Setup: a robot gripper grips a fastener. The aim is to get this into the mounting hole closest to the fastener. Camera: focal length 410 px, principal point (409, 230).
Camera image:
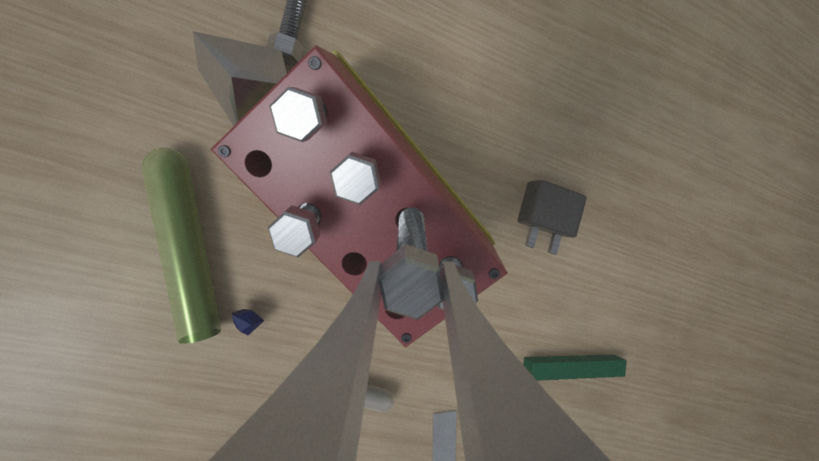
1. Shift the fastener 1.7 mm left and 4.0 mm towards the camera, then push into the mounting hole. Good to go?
Not yet. That move goes the wrong way. Shift the fastener 1.7 mm left and 4.0 mm away from the camera. Then slide it straight in.
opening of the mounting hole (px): (408, 220)
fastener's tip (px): (411, 218)
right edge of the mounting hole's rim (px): (421, 220)
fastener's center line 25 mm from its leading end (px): (411, 235)
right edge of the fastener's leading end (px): (423, 218)
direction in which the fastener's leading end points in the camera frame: [0.01, -0.31, 0.95]
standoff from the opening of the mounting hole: 11.1 mm
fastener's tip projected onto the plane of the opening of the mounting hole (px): (411, 212)
